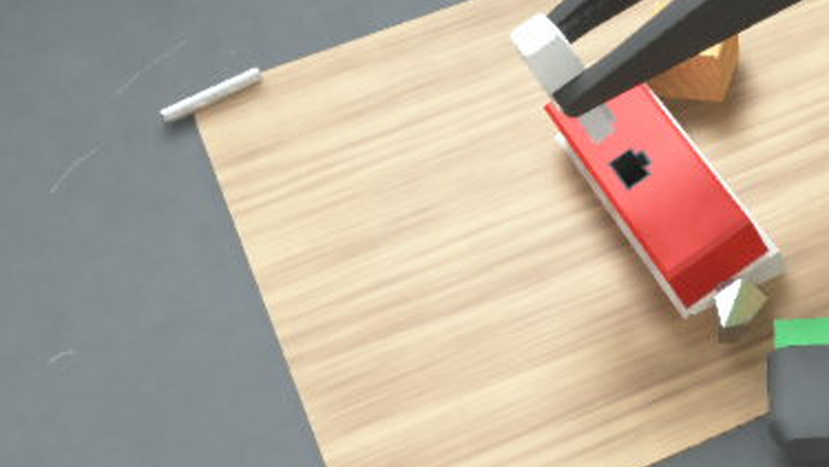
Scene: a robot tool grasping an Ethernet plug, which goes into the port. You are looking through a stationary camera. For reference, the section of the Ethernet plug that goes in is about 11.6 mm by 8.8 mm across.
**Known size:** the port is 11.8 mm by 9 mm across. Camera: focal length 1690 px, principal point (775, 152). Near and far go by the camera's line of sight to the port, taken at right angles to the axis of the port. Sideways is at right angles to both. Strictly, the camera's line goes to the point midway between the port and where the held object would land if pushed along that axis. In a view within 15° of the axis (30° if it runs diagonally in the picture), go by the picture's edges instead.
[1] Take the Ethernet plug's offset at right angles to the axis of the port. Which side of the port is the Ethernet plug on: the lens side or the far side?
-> the far side
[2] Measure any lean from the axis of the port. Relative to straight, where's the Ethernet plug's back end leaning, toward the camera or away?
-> It's leaning away from the camera.
